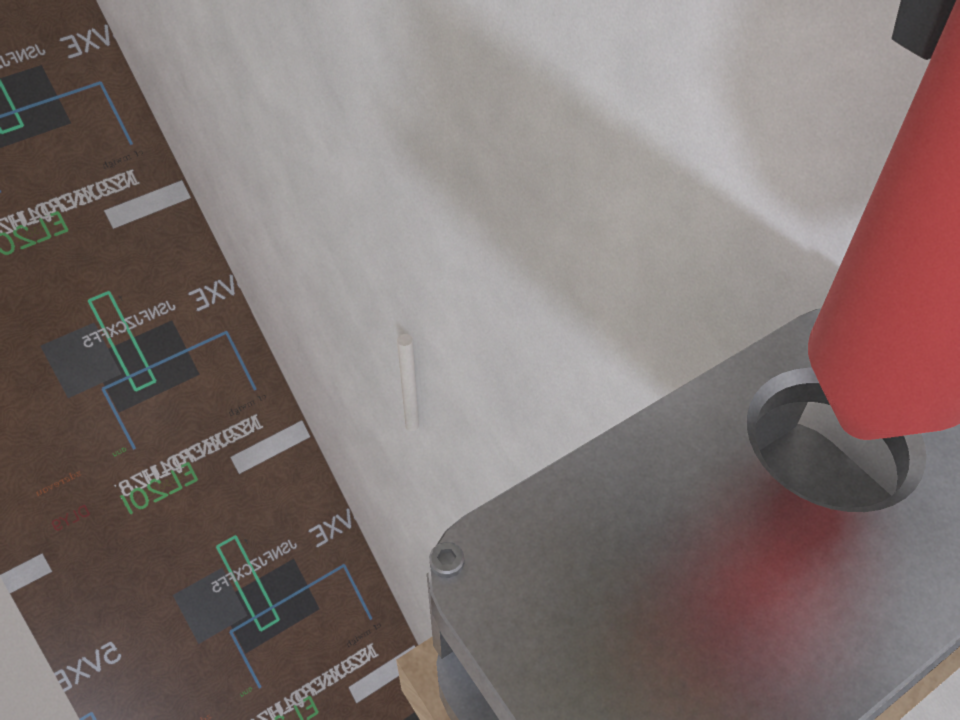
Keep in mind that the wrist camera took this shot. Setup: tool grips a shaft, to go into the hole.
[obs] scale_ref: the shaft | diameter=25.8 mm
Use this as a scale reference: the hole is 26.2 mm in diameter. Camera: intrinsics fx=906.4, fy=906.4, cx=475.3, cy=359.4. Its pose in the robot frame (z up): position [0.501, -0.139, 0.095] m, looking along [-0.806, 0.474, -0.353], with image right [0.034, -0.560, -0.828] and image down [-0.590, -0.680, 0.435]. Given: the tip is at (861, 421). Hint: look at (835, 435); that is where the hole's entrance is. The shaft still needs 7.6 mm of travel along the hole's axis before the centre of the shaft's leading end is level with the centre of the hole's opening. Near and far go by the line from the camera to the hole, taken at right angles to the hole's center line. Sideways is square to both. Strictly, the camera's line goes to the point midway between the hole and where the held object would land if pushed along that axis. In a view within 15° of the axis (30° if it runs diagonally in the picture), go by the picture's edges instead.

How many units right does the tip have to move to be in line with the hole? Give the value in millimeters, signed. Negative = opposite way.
-2.5
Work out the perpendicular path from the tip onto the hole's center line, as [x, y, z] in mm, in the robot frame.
[-0.2, 2.7, -0.2]
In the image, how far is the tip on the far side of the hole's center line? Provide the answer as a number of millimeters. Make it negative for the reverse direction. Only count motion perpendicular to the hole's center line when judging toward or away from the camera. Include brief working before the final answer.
Tip at (861, 421), hole at (835, 435)
Gap along the axis ≈ 7.6 mm
Pushed straight in, it lands at (846, 446)
Its miss has a component of 5.0 px closer to the camera
Scale that way ≈ 4.49 px/mm
Offset = 5.0 / 4.49 = 1.1 mm
So: -1.1
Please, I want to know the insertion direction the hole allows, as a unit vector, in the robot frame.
[-1.00, -0.06, 0.00]
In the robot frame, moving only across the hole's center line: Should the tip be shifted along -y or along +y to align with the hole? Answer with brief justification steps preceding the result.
Move right ≈ -2.5 mm, along [0.06, -0.94, -0.35]
Move farther from the camera ≈ 1.1 mm, along [-0.02, 0.34, -0.94]
y: -2.5 × -0.94 + 1.1 × 0.34 = 2.7 mm
So: +y
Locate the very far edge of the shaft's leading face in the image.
(869, 406)
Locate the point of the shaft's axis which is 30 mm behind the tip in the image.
(932, 297)
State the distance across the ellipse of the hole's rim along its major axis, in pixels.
162 px
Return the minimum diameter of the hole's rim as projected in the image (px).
116 px
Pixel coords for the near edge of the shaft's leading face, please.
(852, 436)
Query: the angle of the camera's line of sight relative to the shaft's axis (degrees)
41°
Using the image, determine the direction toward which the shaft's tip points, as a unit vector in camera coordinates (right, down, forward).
[0.00, 0.63, 0.78]
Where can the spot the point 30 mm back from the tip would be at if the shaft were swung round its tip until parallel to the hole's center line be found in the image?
(932, 297)
